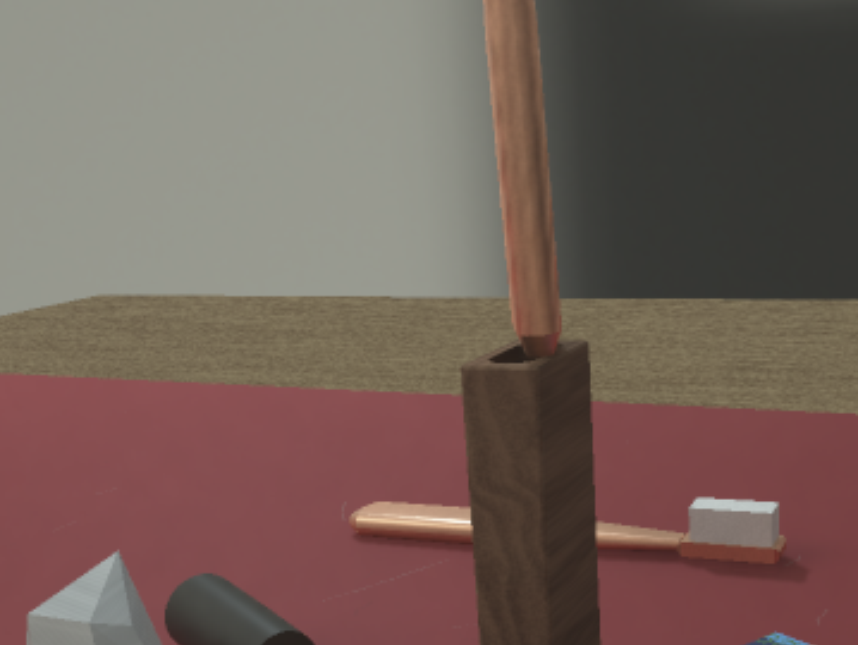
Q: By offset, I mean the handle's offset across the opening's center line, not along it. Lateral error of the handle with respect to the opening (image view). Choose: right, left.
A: Right

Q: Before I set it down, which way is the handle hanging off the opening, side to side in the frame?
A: Right

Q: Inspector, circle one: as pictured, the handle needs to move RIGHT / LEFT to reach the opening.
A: Left

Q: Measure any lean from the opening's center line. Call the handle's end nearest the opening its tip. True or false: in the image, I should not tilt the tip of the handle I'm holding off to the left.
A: False

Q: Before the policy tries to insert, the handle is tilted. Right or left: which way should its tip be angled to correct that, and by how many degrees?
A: Left, 2 degrees

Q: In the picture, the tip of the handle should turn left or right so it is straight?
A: left
